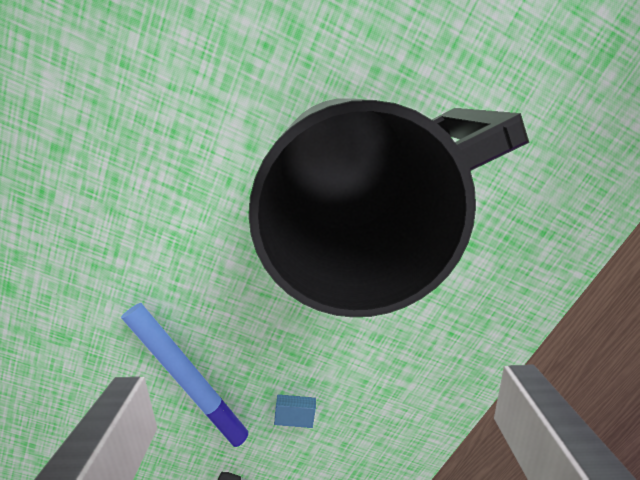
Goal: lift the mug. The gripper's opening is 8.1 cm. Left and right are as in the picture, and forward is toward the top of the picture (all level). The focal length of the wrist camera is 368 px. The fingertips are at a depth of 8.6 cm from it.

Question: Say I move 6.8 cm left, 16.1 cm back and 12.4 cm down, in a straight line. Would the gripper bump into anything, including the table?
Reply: No

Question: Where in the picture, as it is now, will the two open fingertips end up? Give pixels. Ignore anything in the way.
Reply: (166, 442) and (281, 439)
